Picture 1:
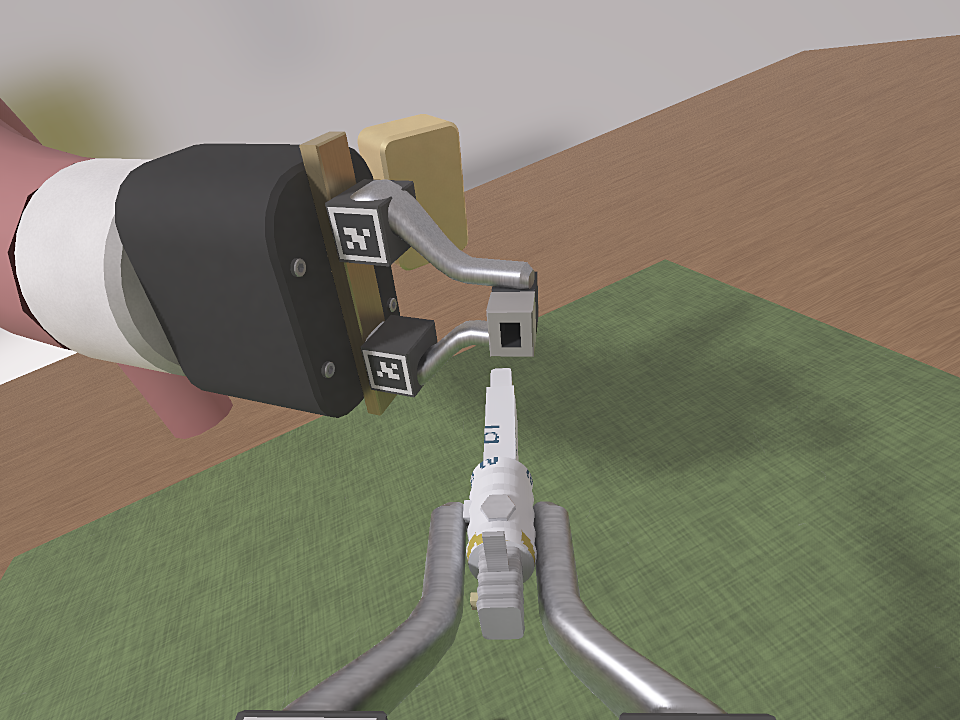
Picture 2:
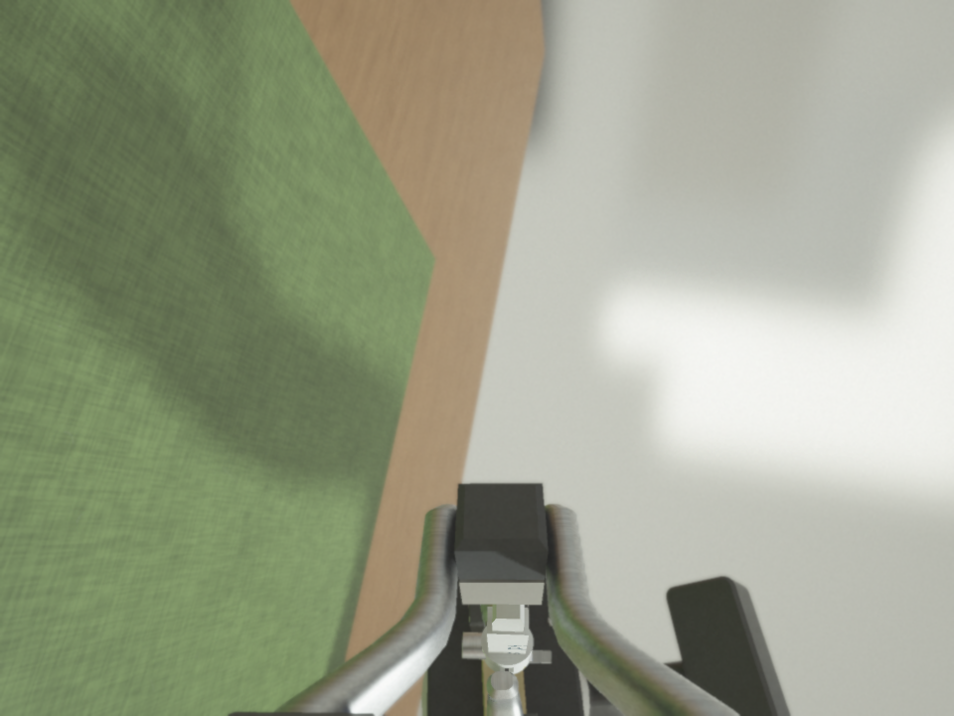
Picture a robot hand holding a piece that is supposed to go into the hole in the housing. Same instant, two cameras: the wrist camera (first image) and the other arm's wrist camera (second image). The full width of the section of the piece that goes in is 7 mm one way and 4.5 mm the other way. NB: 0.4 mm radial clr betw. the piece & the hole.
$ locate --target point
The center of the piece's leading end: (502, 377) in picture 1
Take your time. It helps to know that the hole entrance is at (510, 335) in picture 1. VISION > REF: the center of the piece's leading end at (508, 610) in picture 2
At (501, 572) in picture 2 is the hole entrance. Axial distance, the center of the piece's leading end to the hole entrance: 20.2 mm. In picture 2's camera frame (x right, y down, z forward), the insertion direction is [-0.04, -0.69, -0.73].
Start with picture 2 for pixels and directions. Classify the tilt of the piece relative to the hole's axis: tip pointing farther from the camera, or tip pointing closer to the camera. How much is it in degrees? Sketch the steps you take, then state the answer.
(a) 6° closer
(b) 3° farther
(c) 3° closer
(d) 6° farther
Tip at (508, 610)
50 mm back along its center line: (506, 653)
If it were straight, that would be at (507, 673)
The difference has a component of 19.6 px farther from the camera
At about 3.89 px/mm, that's 19.6 / 3.89 = 5.0 mm
Its rear end leans asin(5.0 / 50) = 6° that way, so its tip points closer to the camera
=> a
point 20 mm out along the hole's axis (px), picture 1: (502, 381)
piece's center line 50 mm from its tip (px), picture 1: (501, 569)
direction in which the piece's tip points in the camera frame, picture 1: [0.04, -0.58, 0.82]
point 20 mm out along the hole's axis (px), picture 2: (501, 610)
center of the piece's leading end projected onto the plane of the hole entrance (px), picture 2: (508, 572)
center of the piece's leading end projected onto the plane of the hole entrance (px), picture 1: (510, 330)
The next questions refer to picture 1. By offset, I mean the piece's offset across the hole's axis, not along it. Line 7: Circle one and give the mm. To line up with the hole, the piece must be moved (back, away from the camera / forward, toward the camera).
Back, away from the camera, 1.3 mm
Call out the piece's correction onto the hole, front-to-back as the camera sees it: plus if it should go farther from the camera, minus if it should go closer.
+1.3 mm
